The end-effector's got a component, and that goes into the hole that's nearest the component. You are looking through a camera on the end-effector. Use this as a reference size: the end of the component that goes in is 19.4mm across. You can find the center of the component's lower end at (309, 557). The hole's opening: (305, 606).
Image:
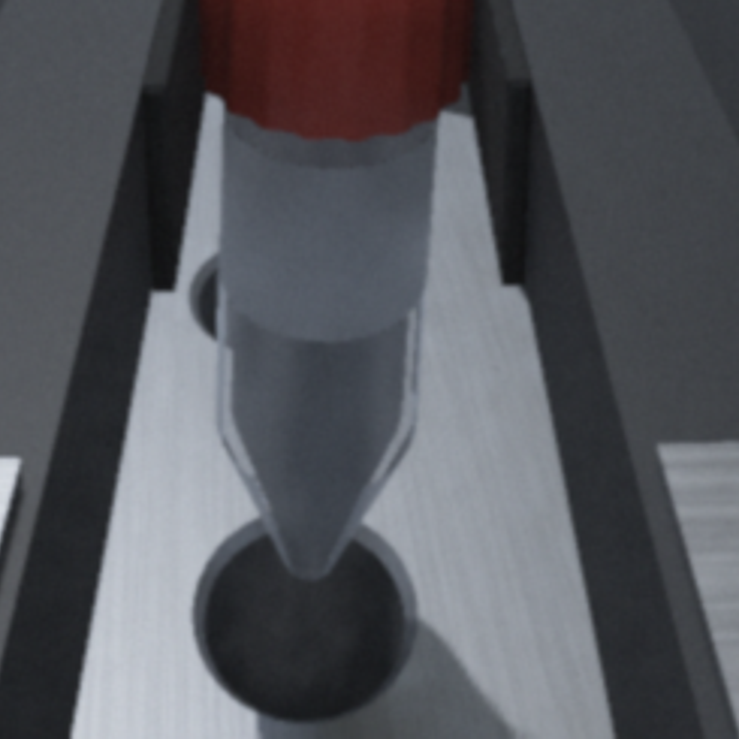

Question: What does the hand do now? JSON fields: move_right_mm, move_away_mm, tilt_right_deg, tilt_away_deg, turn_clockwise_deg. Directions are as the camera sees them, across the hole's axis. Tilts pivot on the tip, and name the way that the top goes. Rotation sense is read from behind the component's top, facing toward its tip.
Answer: {"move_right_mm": -0.2, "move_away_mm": 0.3, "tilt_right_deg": 0, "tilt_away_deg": 0, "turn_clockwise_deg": 0}
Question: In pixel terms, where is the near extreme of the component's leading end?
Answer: (308, 580)
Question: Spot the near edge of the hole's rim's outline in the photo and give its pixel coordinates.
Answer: (300, 710)
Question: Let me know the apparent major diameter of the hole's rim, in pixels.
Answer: 202 px
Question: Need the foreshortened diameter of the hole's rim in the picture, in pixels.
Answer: 191 px
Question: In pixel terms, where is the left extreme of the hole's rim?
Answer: (204, 602)
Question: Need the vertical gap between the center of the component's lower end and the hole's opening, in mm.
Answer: 6.3 mm
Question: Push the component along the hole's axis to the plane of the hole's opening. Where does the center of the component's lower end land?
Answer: (306, 609)
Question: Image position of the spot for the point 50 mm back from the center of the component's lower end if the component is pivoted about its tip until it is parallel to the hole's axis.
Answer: (331, 106)
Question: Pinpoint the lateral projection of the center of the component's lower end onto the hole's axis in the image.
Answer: (307, 555)
